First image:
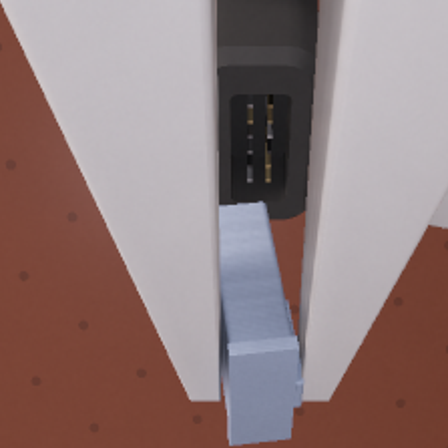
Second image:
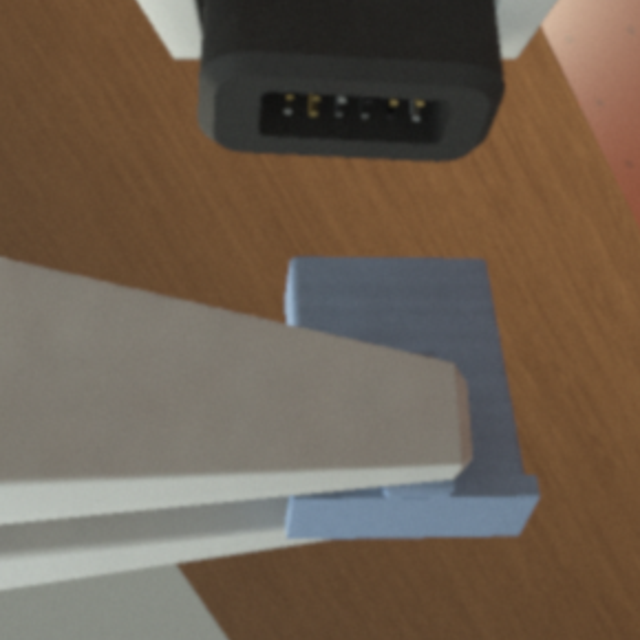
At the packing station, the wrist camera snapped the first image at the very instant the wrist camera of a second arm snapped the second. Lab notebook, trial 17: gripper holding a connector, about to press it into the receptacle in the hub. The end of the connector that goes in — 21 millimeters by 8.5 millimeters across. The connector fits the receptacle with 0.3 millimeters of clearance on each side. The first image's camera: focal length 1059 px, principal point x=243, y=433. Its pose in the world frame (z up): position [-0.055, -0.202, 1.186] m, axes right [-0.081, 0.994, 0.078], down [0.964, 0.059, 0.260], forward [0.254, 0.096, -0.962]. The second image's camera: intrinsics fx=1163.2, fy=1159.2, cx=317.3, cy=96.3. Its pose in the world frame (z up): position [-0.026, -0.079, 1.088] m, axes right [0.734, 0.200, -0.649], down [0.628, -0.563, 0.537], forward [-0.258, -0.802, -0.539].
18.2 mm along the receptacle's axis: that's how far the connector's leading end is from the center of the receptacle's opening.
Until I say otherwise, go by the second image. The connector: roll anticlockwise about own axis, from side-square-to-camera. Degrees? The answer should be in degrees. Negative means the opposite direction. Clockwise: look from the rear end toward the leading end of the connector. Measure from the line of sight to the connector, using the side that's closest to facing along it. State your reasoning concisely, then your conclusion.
Across its leading end, its midline runs from x=287, y=277 to x=479, y=278
Square to the camera, that would run from x=288, y=288 to x=481, y=268
So it's rolled about 11° clockwise
=> -11

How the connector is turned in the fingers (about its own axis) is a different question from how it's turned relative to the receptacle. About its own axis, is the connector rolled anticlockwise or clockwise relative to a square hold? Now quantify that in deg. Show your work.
Across its leading end, its midline runs from x=287, y=277 to x=479, y=278
Square in the fingers, that would run from x=287, y=277 to x=479, y=278
So it's rolled about 0°
=> 0°

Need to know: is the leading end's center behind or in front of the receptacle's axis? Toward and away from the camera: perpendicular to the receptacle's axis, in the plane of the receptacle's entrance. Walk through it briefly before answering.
The second image: leading end at x=384, y=278, receptacle at x=353, y=118
The first image: leading end at x=236, y=252, receptacle at x=259, y=151
Let g be the gap along the axis, d the offset away from the second image's camera, and s the offset to the right in the second image
s ≈ 2.8 mm
In the second image it looks 17.4 mm out along the axis: 0.83 g + 0.56 d - 0.01 s = 17.4
In the first image it looks -3.8 mm across the axis (right is positive): -0.99 d + 0.11 s = -3.8
Solving: g = 18.2 mm, d = 4.1 mm
=> behind

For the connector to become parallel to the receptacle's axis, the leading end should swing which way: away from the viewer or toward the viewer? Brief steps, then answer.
If it were straight, the connector would be seen about 64° from end-on
It's seen about 57° from end-on
Its rear end leans 64 - 57 = 7° toward the viewer, so its leading end points away from the viewer
=> toward

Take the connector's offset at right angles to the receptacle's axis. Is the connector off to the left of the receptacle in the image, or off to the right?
It's off to the right.

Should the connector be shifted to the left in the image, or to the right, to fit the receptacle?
It should be shifted to the left.
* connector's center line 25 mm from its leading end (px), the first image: x=260, y=390
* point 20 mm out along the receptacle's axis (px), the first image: x=261, y=245
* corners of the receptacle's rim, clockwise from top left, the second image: x=261, y=90, x=455, y=101, x=440, y=145, x=257, y=135
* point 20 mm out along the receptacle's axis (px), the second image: x=357, y=277
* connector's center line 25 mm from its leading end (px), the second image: x=409, y=501
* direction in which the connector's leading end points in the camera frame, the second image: [-0.05, -0.74, 0.68]
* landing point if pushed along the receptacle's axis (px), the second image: x=378, y=138
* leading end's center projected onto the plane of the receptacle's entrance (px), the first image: x=236, y=167

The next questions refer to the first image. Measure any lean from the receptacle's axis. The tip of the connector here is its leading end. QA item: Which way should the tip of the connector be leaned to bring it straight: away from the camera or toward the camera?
The tip should be leaned 2° away from the camera.

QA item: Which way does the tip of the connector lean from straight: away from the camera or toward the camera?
The tip leans 2° toward the camera.
